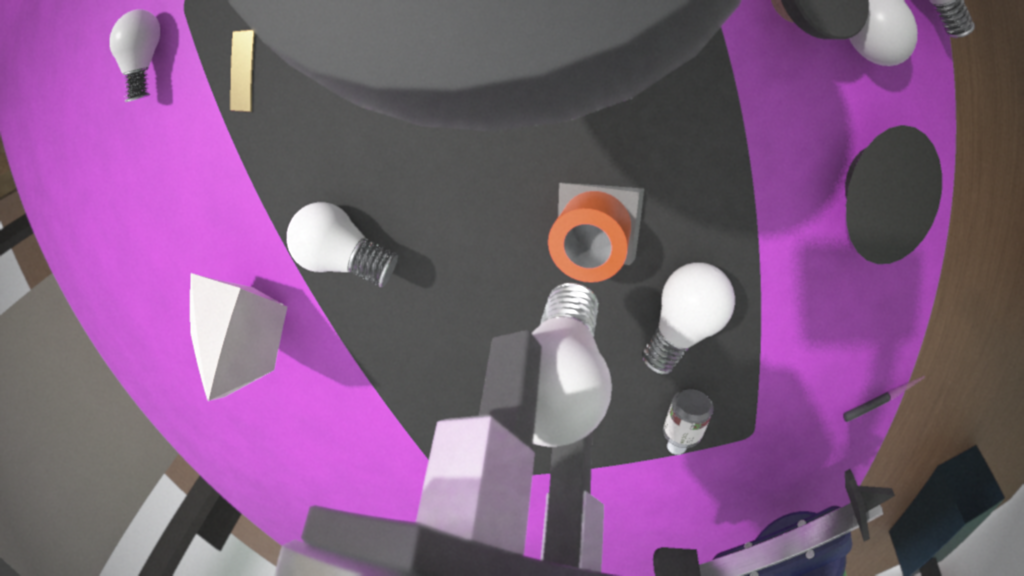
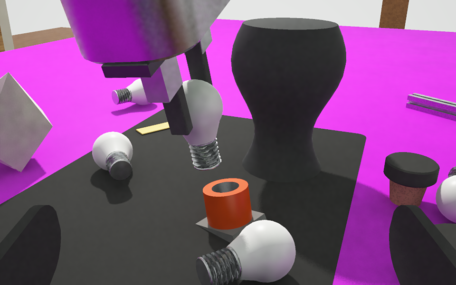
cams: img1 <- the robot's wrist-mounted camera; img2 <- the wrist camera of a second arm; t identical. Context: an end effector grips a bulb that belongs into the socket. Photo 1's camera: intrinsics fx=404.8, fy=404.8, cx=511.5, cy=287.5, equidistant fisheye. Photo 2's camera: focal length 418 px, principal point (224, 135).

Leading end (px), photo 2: (207, 164)
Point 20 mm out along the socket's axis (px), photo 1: (576, 272)
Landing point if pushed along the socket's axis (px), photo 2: (212, 193)
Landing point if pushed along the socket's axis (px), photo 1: (583, 274)

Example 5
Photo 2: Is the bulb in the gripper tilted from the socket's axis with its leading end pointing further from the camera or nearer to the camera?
Further

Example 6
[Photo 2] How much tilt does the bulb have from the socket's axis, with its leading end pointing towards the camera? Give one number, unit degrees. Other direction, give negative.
-8
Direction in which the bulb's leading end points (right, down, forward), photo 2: [0.17, 0.90, 0.39]
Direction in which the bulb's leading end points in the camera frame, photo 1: [0.26, -0.62, 0.75]

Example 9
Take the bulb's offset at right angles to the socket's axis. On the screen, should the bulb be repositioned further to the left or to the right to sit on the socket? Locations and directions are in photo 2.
It should be repositioned further to the right.

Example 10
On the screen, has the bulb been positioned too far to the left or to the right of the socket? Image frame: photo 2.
It has been positioned too far to the left.

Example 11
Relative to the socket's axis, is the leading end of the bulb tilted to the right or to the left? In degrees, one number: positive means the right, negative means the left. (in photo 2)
3
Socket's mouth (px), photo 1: (587, 246)
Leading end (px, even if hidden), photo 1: (573, 301)
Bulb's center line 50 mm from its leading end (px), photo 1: (542, 430)
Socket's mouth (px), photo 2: (225, 187)
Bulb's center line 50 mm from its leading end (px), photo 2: (190, 84)

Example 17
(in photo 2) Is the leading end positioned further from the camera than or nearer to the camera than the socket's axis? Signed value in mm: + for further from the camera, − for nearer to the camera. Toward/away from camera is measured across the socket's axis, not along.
-7.7

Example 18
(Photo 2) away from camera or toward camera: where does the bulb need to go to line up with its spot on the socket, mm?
away from camera, 7.7 mm
